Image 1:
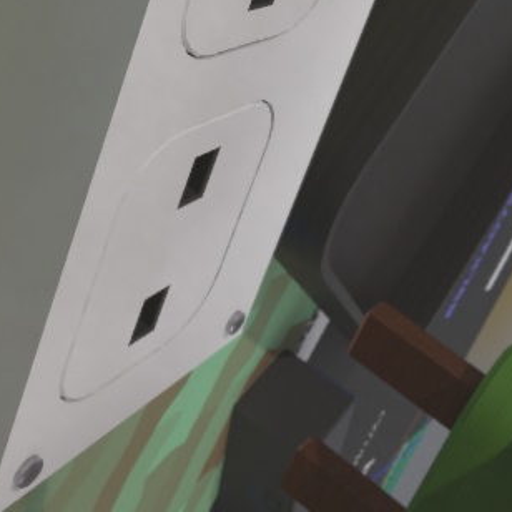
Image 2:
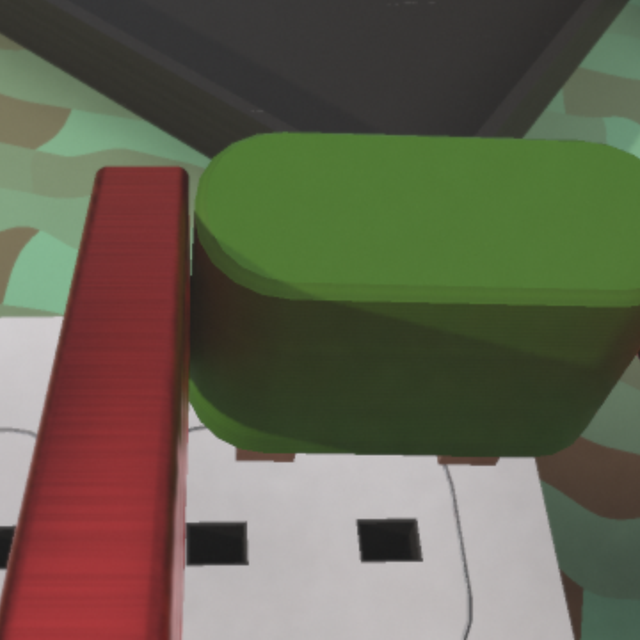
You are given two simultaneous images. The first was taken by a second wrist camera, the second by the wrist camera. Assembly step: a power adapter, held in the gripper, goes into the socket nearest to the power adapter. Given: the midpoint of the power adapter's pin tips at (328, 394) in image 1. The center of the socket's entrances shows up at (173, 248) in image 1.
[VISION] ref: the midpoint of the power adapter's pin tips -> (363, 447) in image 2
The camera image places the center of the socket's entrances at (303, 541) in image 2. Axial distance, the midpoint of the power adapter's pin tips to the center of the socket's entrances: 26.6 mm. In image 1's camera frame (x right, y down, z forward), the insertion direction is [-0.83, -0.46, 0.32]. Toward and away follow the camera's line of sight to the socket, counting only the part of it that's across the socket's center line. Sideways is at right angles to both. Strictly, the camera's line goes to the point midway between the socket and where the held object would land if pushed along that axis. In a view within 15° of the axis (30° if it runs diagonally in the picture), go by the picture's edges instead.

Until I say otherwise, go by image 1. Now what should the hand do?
Swing the power adapter's tail end 3° toward the top of the picture, pivoting on its tip. Shift the power adapter 3.9 mm toward the top of the picture and 3.2 mm to the near side. Then guide it straight in.
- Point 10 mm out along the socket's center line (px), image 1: (234, 289)
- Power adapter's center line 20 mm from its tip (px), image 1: (462, 498)
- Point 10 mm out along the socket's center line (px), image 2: (308, 510)
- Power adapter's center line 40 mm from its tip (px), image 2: (434, 243)
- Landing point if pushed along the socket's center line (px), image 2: (342, 539)
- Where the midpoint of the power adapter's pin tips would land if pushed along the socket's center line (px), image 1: (163, 279)
